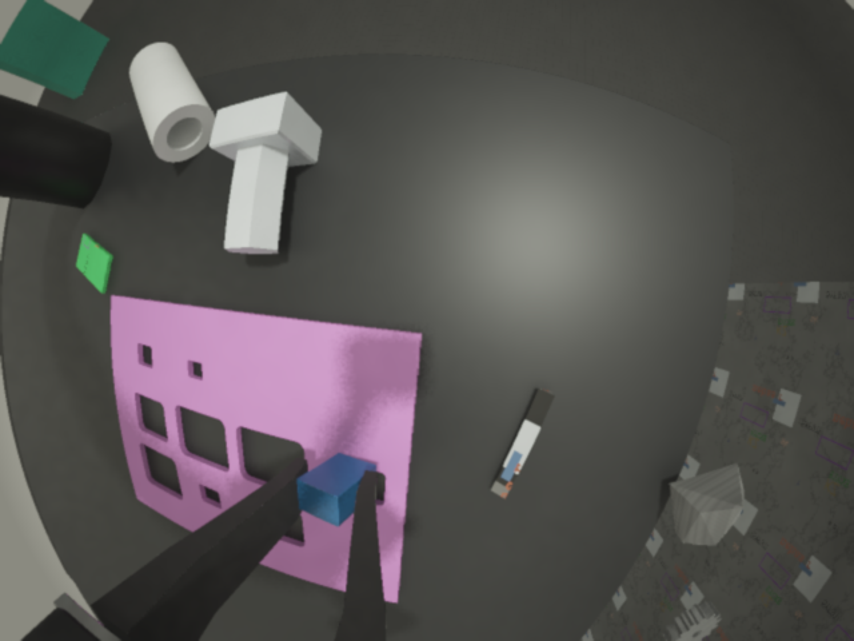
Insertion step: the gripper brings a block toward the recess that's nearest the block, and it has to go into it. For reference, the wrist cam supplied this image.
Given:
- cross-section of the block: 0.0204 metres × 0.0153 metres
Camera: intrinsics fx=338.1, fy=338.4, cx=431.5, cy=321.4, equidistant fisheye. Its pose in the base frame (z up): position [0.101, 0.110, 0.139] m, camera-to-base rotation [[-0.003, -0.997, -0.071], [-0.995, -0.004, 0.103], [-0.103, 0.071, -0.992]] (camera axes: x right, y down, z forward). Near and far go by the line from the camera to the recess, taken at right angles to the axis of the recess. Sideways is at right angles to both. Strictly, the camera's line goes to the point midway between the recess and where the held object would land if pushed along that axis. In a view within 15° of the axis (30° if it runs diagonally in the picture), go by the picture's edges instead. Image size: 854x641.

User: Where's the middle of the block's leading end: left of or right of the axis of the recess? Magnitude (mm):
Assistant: 4.4 mm left
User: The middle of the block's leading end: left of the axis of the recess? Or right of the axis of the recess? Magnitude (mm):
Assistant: 4.4 mm left
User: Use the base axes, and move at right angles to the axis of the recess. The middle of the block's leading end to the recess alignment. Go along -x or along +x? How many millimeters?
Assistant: 8.7 mm -x
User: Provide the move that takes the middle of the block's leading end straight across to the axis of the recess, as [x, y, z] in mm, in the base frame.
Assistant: [-8.7, 0.0, 0.0]
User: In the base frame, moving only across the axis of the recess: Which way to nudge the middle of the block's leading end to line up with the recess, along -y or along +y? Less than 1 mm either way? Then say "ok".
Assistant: ok
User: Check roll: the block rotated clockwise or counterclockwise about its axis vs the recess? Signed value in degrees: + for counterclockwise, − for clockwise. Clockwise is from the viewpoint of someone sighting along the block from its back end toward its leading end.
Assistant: 0
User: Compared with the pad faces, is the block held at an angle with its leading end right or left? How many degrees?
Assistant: 19 degrees right
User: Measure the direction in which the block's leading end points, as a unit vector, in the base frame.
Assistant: [-0.02, -0.24, -0.97]
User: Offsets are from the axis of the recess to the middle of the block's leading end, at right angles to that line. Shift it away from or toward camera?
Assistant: Away
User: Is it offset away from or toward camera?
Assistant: Toward
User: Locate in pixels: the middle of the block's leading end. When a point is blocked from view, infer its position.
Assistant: (356,472)
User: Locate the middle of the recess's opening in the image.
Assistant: (359,485)
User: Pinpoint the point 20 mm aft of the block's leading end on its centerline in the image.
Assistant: (331,492)
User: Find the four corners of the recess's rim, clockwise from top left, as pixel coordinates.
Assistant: (335,463), (386,473), (384,506), (335,496)
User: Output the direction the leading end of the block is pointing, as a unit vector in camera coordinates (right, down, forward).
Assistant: [0.34, -0.05, 0.94]
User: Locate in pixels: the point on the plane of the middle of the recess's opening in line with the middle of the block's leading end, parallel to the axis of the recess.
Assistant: (358,470)
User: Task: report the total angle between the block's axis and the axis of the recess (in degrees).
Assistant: 14
